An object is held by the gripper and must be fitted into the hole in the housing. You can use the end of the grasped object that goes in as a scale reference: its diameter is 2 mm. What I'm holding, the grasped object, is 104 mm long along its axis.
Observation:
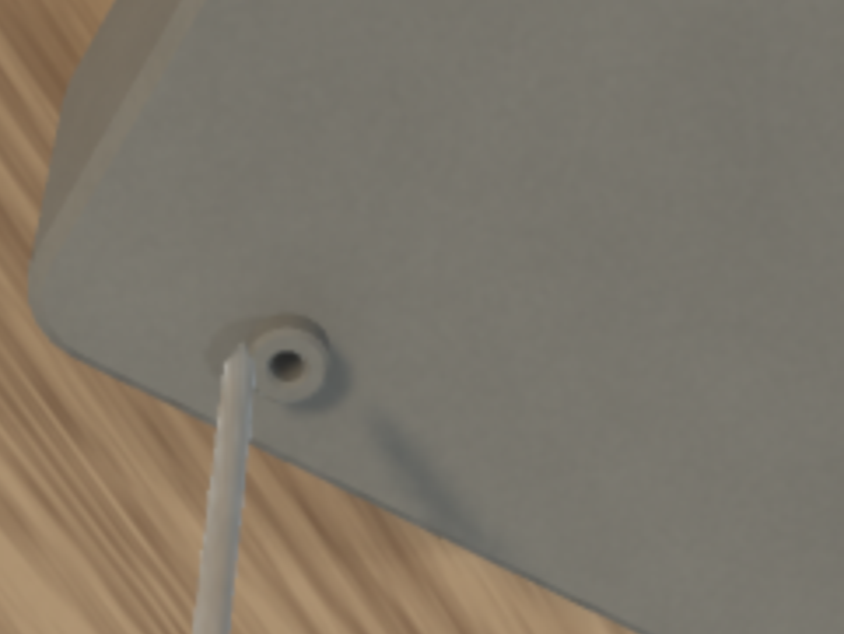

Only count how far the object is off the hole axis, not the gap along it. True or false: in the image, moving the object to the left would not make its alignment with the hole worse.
False
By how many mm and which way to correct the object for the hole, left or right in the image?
3 mm right
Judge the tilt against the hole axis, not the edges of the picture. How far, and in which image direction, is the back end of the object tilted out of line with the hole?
2° to the left
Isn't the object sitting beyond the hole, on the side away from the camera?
No
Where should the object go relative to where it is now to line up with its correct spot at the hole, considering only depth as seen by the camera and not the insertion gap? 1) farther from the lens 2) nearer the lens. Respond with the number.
1
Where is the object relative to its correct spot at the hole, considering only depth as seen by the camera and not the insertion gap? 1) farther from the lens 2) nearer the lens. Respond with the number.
2
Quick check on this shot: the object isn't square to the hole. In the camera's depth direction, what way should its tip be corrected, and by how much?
Away from the camera, 3°
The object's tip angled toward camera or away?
toward
